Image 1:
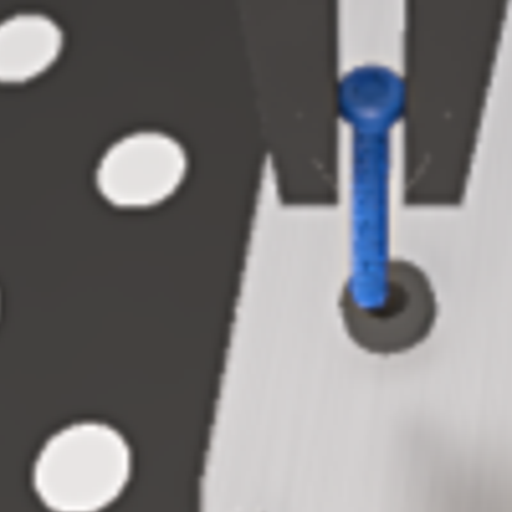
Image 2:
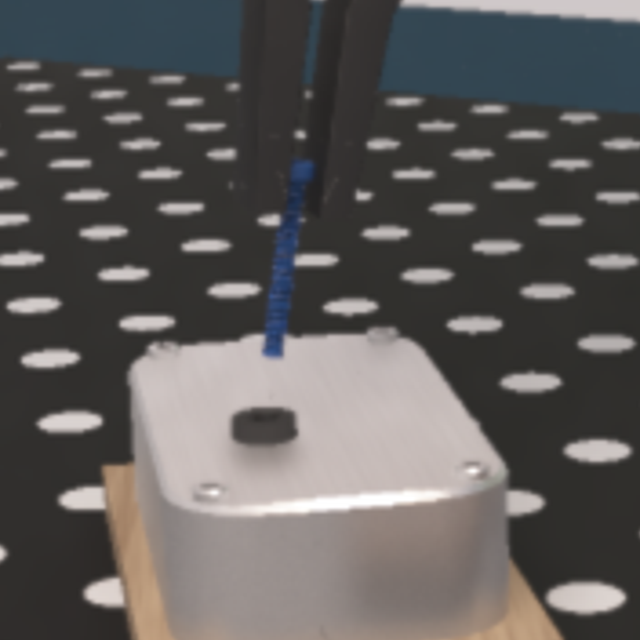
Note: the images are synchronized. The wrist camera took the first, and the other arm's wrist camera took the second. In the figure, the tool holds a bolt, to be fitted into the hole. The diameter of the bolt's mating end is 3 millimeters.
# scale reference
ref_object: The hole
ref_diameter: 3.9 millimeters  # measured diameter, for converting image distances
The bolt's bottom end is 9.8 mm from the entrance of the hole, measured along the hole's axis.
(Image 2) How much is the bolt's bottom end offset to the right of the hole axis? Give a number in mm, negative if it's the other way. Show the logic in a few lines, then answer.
Tip at (272, 356), hole at (263, 416)
Gap along the axis ≈ 9.8 mm
Pushed straight in, it lands at (275, 427)
Its miss has a component of 10.9 px to the right
Scale that way ≈ 7.61 px/mm
Offset = 10.9 / 7.61 = 1.4 mm
So: 1.4
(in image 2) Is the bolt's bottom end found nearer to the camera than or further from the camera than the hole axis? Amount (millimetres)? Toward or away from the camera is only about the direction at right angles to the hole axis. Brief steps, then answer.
Image 2: tip at (272, 356), hole at (263, 416)
Image 1: tip at (369, 293), hole at (385, 298)
Let g be the gap along the axis, d the offset away from image 2's camera, and s the offset to the right in image 2
s ≈ 1.4 mm
In image 2 it looks 7.8 mm out along the axis: 0.95 g + 0.3 d = 7.8
In image 1 it looks 0.8 mm out along the axis: 0.54 g + 0.74 d - 0.4 s = 0.8
Solving: g = 9.9 mm, d = -5.4 mm
So: 5.4 mm nearer
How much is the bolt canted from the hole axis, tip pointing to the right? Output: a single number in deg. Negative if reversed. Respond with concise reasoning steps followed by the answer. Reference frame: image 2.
Tip at (272, 356)
20 mm back along its center line: (291, 205)
If it were straight, that would be at (266, 205)
The difference has a component of 25.1 px to the right
At about 7.83 px/mm, that's 25.1 / 7.83 = 3.2 mm
Its top leans asin(3.2 / 20) = 9° that way, so its tip points to the left
So: -9
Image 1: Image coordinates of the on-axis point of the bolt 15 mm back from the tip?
(370, 183)
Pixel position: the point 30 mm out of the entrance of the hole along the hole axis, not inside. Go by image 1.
(323, 86)
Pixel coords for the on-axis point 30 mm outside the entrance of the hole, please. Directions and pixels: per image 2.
(255, 195)
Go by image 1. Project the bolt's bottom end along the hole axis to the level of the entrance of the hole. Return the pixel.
(387, 350)
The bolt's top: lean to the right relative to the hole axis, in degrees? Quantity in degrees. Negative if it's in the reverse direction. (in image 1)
10
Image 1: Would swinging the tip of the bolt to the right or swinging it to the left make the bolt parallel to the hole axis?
right
